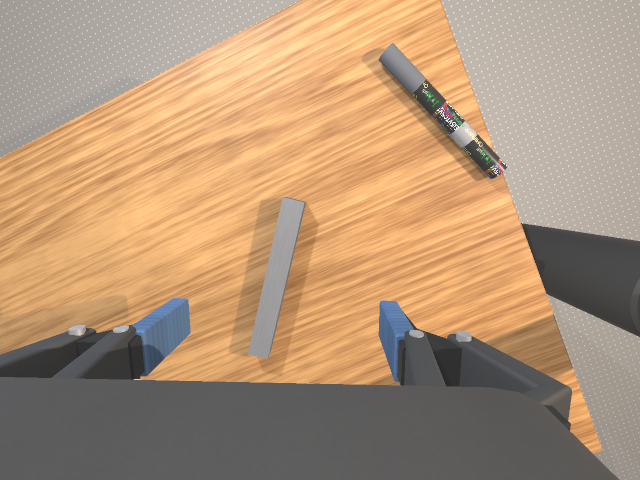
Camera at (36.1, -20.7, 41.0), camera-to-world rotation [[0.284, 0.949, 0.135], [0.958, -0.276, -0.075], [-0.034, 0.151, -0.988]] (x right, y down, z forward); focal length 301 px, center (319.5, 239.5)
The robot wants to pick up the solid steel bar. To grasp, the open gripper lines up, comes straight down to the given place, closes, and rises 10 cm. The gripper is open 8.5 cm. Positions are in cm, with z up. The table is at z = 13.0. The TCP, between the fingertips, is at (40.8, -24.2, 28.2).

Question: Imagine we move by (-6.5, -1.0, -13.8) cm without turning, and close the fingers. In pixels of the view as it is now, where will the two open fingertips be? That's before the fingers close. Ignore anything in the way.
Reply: (226, 188) and (322, 188)

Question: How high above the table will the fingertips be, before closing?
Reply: 1.5 cm

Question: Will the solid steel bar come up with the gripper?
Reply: No.
